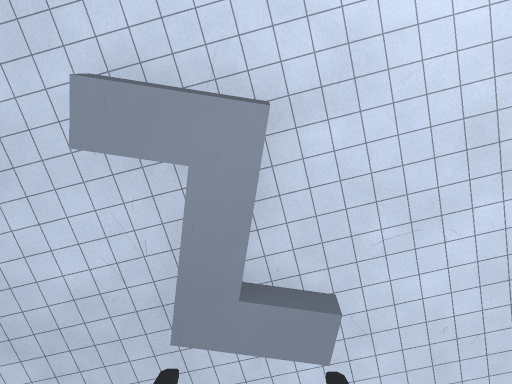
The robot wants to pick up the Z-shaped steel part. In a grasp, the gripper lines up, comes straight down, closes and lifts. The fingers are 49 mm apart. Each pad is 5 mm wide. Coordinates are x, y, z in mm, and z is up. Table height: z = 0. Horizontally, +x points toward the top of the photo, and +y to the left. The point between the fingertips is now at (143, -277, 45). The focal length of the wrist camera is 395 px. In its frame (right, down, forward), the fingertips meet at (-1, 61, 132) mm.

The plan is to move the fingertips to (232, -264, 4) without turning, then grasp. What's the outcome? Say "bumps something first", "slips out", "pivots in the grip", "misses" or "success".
bumps something first

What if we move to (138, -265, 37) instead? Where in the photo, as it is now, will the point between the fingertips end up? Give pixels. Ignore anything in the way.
(219, 368)

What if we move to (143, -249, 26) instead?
(179, 336)
